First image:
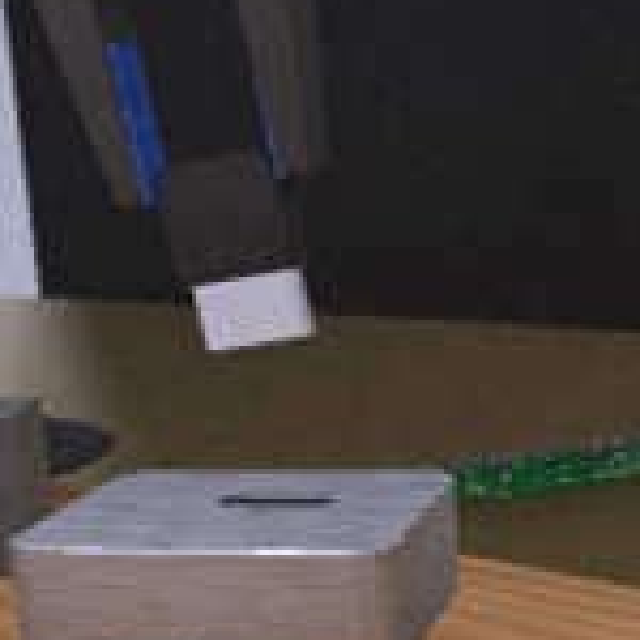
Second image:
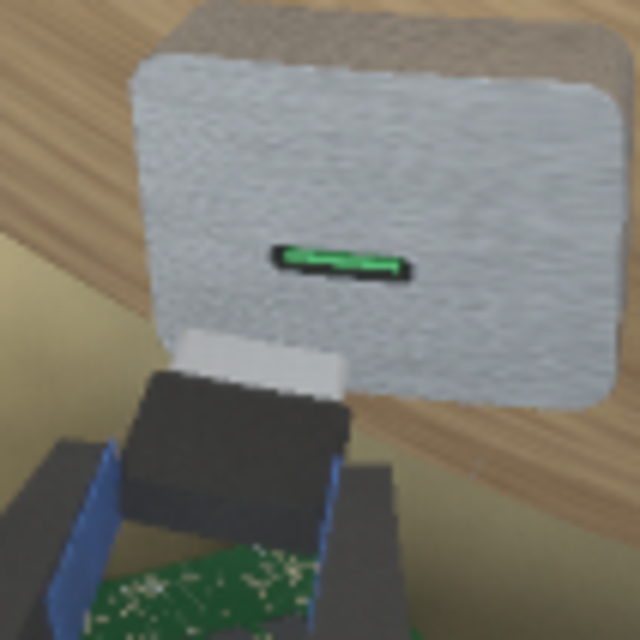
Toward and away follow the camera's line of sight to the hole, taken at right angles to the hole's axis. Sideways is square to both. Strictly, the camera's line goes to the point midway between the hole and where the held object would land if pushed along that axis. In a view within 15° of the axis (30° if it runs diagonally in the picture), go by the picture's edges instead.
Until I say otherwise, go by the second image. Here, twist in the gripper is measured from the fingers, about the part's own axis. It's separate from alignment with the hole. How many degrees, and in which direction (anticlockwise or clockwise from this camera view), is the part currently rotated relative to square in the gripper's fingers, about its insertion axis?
9.2°, clockwise
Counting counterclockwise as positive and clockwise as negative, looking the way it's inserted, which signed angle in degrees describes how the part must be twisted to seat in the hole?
9.6°
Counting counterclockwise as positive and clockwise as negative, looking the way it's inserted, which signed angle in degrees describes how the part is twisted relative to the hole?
-9.6°
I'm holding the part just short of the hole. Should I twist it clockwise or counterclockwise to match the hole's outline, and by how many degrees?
Counterclockwise, 9.6 degrees.
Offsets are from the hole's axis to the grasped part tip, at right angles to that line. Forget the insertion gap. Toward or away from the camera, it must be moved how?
Away from the camera
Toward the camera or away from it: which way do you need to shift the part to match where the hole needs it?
Away
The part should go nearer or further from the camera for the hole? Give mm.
Further, 4 mm.
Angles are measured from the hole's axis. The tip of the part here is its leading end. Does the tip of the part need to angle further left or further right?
Further right
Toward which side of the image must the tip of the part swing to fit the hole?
Right
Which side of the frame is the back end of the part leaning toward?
Right
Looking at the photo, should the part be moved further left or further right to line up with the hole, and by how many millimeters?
Further right, 4 mm
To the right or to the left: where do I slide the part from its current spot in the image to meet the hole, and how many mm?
To the right, 4 mm
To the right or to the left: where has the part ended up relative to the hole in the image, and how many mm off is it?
To the left, 4 mm
